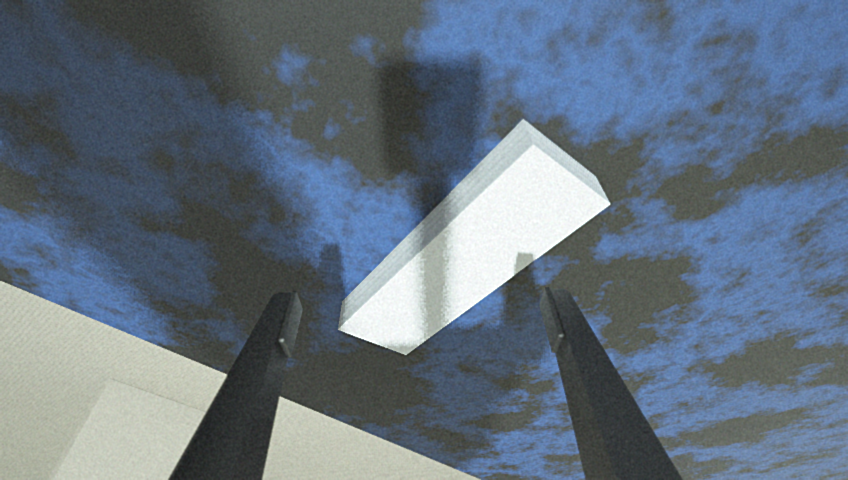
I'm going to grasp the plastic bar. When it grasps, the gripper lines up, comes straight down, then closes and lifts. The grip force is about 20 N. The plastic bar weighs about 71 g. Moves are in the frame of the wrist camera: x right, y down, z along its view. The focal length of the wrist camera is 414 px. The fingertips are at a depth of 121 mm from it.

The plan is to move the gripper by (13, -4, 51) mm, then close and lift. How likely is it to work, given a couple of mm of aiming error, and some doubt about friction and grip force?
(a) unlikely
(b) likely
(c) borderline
c

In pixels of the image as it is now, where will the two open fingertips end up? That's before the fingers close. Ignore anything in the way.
(366, 272) and (537, 269)

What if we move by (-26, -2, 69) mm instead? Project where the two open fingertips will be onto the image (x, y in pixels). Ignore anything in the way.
(288, 274) and (443, 272)

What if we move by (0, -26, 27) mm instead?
(322, 217) and (520, 214)

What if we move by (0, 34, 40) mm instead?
(330, 373) and (512, 370)

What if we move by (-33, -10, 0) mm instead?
(186, 265) and (428, 262)

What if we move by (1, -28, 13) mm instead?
(315, 207) and (533, 204)

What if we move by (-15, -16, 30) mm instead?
(282, 243) and (477, 240)
